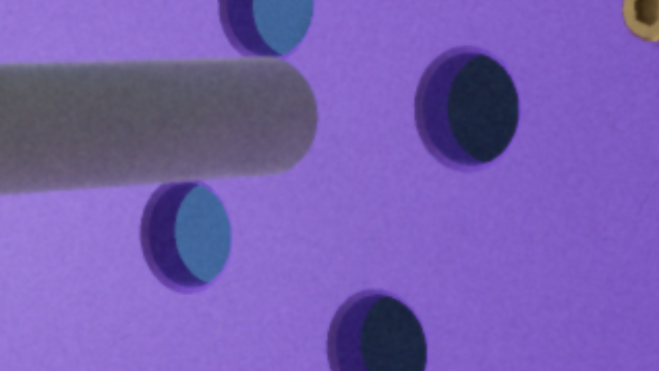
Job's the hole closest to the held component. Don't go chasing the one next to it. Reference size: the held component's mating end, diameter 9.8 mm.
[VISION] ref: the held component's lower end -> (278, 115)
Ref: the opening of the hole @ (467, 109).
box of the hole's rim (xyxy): [419, 52, 516, 165]
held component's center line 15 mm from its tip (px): (148, 121)
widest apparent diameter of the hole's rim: 113 px
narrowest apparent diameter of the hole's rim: 96 px
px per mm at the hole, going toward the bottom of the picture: 10.8
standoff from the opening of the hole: 28.5 mm
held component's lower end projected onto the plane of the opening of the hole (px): (459, 109)

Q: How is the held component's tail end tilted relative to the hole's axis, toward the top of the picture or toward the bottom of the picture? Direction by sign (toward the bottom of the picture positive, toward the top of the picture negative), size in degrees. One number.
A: 1

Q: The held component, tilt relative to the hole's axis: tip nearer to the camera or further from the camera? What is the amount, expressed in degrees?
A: 7 degrees nearer

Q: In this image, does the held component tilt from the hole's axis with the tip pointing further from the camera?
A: no

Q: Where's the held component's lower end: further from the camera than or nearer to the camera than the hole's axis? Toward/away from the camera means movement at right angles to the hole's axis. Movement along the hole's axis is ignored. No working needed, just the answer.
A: further

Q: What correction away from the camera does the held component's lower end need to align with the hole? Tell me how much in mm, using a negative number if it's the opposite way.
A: -0.8
